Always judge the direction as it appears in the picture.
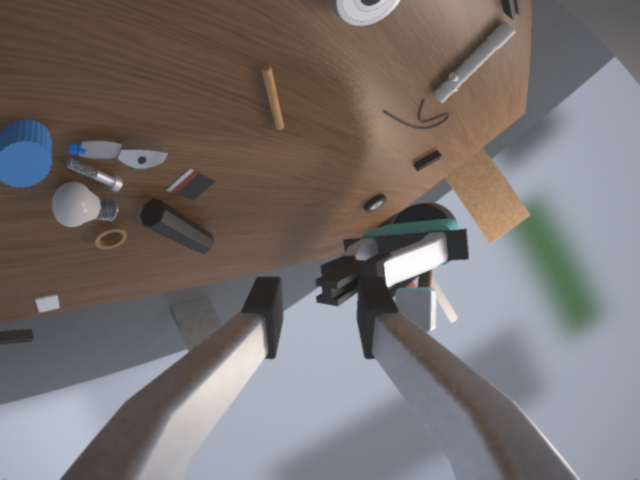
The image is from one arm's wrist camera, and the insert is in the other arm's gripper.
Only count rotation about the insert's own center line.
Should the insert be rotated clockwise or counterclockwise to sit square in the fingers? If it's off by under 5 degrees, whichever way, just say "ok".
counterclockwise
